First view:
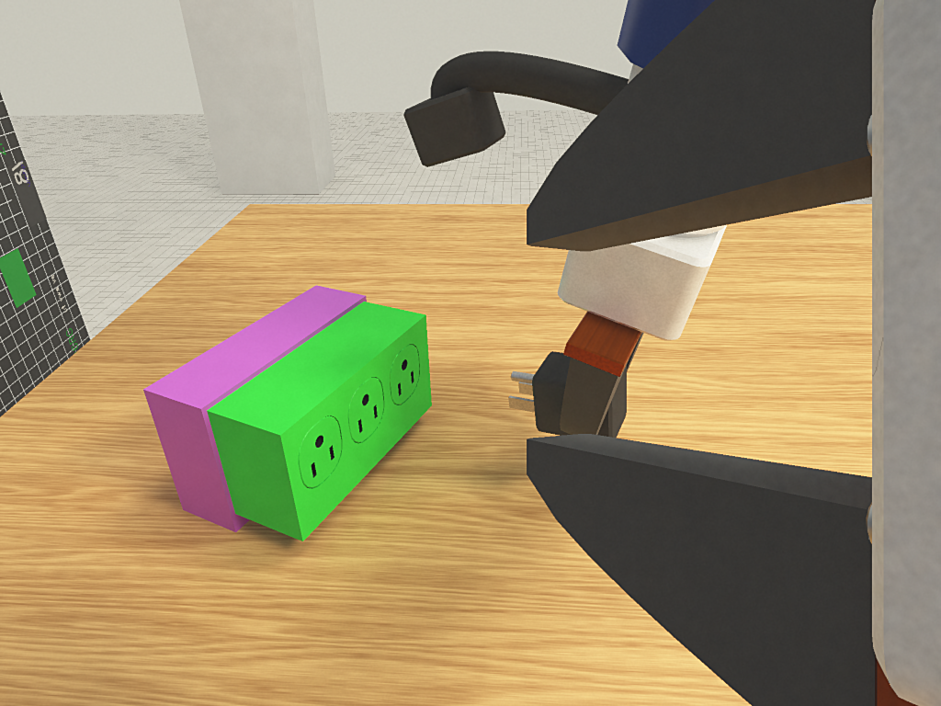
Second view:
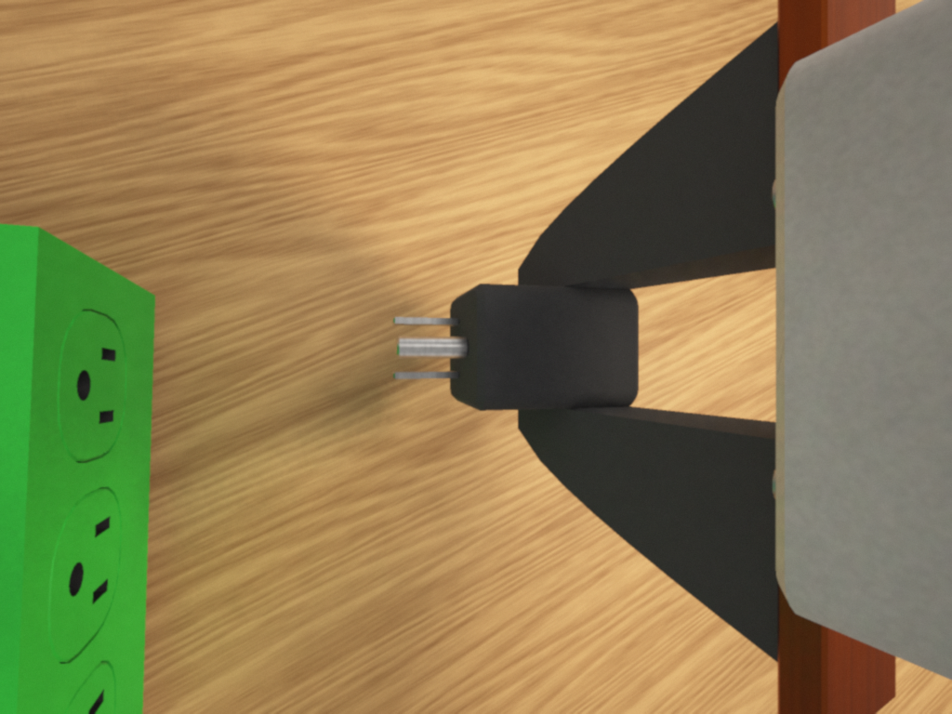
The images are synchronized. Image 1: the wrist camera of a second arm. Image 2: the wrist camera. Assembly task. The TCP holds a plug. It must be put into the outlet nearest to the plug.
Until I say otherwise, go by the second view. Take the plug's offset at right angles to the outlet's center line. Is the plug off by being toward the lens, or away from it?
Toward the lens, 4 mm.

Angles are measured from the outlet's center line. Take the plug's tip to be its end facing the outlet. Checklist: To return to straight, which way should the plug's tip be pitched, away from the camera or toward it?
The tip should be pitched 4.9° toward the camera.

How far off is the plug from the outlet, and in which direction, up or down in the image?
8 mm up

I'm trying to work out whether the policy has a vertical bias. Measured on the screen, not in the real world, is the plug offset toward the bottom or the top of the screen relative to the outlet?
Top
